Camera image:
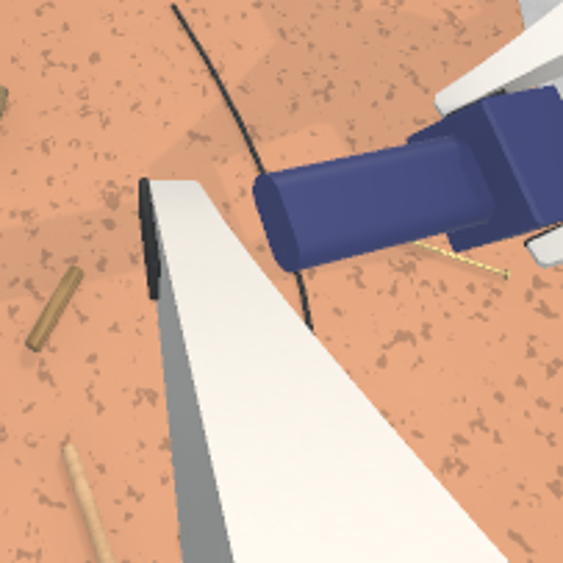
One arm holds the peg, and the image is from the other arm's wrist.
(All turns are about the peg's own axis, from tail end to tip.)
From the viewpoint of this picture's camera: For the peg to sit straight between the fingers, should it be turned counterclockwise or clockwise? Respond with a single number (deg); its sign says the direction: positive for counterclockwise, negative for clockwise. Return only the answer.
+13
